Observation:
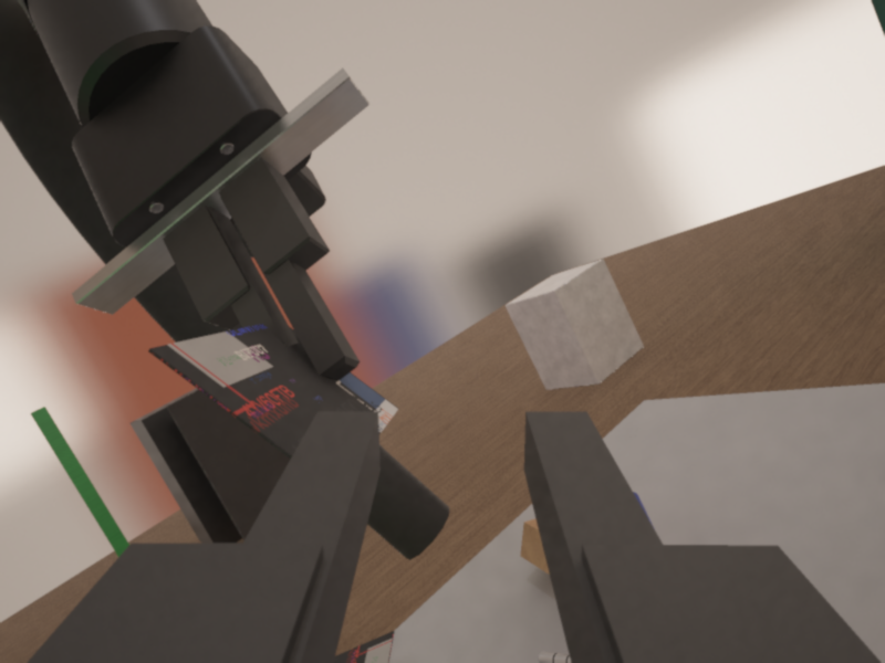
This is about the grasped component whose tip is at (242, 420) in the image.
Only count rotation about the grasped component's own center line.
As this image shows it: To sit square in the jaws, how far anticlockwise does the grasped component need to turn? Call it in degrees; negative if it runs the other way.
-16.6
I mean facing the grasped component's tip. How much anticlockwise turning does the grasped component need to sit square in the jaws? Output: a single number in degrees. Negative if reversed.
-16.6
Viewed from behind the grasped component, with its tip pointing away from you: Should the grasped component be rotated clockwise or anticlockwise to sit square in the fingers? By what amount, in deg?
16.6° anticlockwise
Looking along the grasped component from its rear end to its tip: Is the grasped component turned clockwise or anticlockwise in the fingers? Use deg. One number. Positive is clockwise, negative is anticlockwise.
+16.6
